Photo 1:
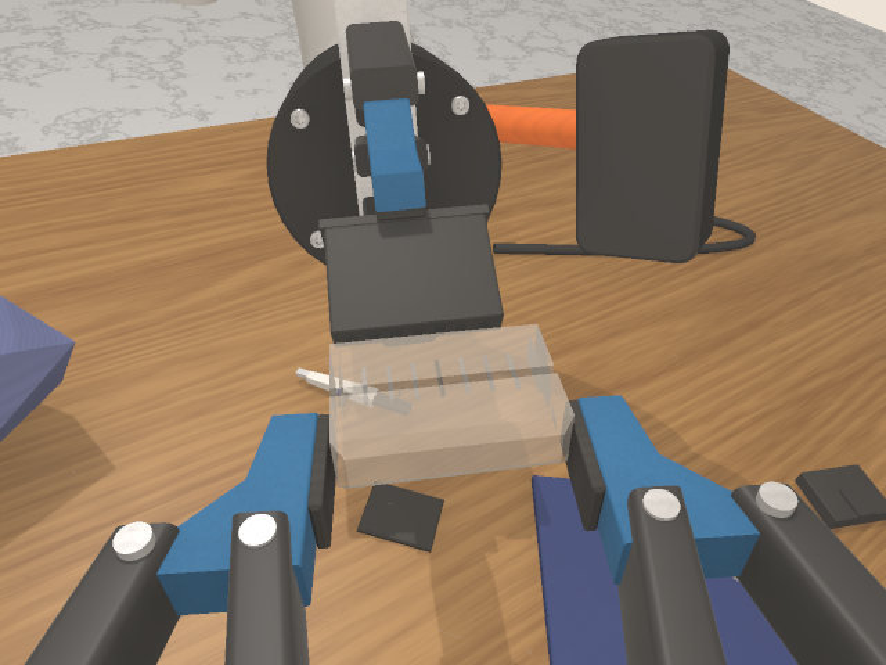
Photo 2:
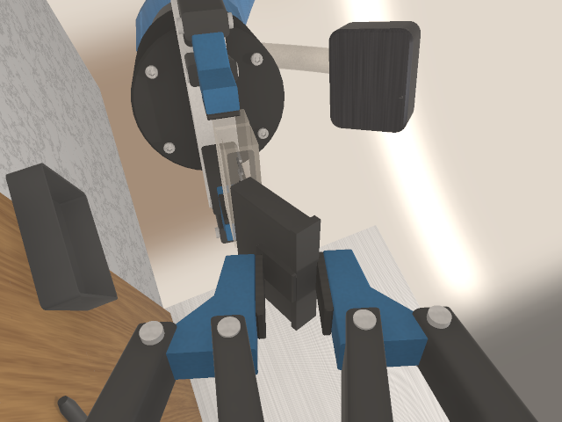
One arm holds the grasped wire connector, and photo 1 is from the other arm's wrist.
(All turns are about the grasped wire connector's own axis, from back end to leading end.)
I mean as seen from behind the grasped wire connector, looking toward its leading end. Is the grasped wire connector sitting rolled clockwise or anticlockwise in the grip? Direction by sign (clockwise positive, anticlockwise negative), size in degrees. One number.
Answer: 0
